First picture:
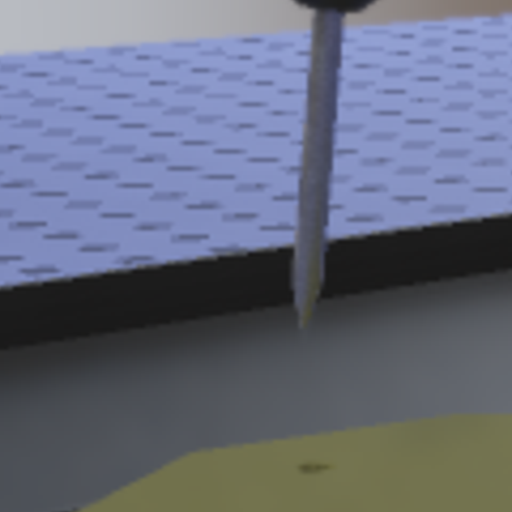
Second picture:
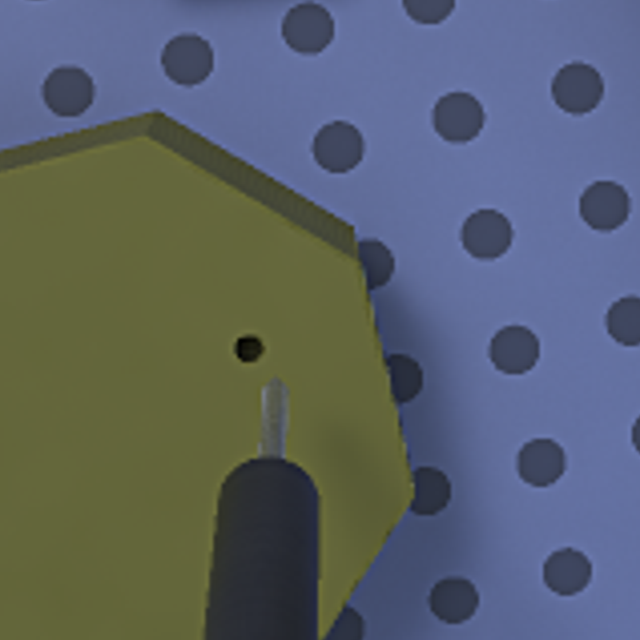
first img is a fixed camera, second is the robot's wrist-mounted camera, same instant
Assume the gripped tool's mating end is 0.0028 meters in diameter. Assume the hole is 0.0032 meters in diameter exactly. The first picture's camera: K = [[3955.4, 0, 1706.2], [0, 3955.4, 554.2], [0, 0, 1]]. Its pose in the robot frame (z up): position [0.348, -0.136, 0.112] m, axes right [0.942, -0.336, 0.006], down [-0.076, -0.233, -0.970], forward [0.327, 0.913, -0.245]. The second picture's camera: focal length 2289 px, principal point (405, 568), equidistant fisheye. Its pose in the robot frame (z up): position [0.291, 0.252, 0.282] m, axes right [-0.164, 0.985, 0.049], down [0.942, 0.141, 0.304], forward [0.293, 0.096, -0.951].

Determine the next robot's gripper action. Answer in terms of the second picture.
Tilt the gripped tool's back end 9° toward the top of the picture, pivoting on its leading end. Shift the gripped tool 3.2 mm to the left. Then push it straight in.
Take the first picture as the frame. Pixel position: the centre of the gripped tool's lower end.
(303, 326)
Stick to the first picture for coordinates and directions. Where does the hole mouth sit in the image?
(316, 466)
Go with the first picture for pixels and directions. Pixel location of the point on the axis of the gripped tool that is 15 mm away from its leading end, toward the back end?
(316, 171)
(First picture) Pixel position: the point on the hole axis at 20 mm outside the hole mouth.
(299, 260)
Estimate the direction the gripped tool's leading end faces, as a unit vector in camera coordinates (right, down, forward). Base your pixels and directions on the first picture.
[-0.15, 0.97, 0.19]
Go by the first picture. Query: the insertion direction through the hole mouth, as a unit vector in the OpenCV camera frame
[-0.01, 0.97, 0.24]
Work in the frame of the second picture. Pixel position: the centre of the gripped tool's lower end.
(276, 378)
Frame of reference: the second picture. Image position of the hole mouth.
(249, 349)
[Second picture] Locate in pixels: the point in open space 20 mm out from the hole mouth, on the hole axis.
(245, 390)
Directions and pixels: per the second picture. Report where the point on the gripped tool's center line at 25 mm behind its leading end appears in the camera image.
(270, 471)
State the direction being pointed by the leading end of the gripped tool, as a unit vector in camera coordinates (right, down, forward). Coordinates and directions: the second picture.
[-0.03, -0.44, 0.90]
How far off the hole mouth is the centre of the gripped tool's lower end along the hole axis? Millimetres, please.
13.0 mm
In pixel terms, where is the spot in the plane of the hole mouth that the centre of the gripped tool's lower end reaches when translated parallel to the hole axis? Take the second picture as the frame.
(277, 352)
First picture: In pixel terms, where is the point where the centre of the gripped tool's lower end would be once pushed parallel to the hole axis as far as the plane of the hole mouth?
(314, 459)
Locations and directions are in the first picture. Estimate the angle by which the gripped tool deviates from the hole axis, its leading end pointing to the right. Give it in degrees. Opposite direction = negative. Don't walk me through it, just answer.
-9
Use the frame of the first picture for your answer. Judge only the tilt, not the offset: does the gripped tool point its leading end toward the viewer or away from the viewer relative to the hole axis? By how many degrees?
0°
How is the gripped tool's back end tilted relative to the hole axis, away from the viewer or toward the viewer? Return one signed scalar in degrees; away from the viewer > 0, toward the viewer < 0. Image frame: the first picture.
0
